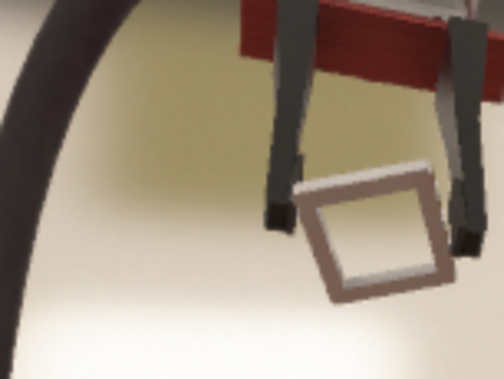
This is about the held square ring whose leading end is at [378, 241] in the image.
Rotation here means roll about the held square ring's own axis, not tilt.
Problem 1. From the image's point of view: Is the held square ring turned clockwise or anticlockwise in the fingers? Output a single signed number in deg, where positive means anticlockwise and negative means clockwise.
+22

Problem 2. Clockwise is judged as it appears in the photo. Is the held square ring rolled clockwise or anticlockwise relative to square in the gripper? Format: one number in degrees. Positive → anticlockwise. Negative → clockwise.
+22

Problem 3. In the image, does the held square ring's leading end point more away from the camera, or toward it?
toward

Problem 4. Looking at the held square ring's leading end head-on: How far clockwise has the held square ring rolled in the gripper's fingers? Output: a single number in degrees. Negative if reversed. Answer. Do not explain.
-22
